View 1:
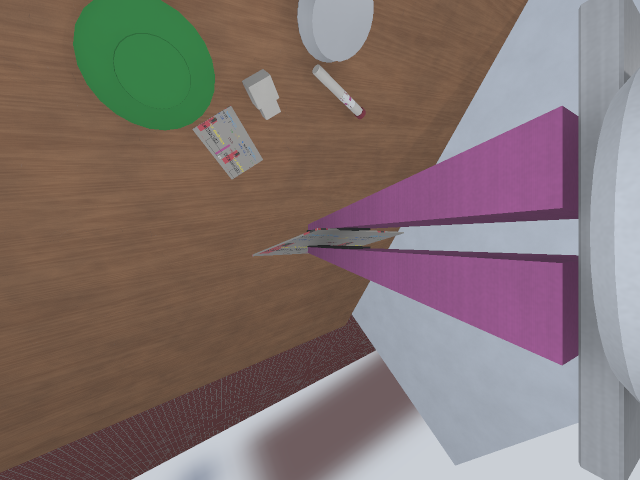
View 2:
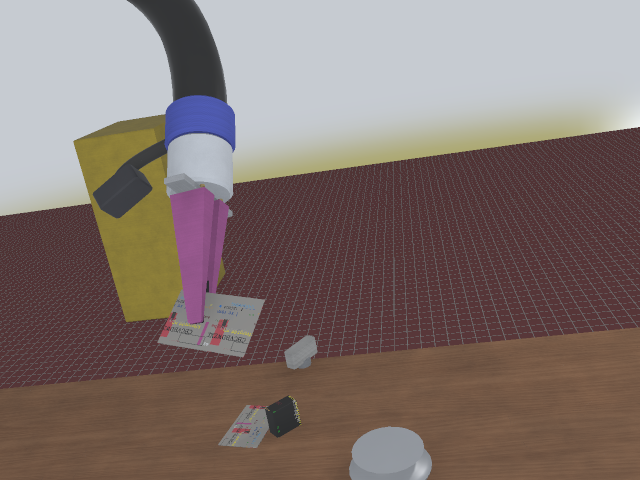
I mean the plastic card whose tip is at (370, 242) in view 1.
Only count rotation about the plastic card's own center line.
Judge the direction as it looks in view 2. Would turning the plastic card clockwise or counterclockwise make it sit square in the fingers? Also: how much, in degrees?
Counterclockwise, 15°
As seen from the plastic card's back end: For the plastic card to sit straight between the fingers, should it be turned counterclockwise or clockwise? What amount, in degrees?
Clockwise, 15°
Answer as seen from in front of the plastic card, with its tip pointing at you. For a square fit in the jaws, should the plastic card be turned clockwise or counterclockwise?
Counterclockwise
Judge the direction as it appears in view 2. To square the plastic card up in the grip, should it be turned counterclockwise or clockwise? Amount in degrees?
Counterclockwise, 15°
